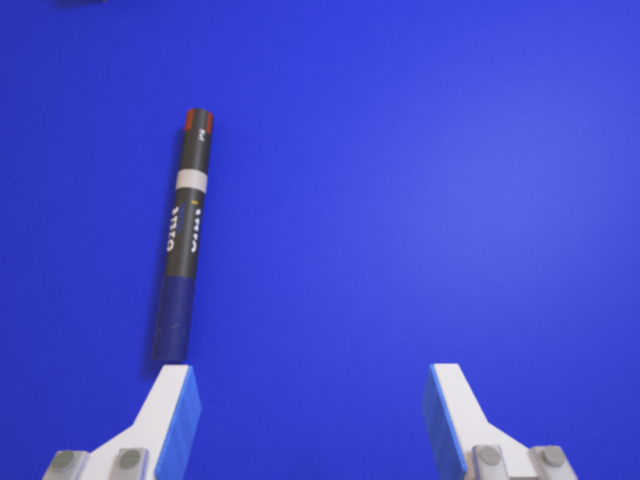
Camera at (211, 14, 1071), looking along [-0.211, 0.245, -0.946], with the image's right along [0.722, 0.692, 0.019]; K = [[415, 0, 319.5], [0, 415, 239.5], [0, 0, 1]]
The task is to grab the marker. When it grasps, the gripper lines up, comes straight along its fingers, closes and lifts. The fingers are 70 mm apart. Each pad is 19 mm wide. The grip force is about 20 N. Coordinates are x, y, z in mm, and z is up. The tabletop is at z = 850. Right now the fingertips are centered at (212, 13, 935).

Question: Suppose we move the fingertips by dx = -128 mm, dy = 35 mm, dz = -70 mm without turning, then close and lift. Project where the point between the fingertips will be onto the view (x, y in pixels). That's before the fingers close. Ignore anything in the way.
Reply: (188, 167)

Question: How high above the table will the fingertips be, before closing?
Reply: 15 mm

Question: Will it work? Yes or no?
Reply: Yes

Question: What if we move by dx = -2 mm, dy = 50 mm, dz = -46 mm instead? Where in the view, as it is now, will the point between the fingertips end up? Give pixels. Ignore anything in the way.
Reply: (385, 295)

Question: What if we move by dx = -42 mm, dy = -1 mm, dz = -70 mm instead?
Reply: (248, 322)

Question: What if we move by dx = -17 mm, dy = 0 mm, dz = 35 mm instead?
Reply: (259, 335)
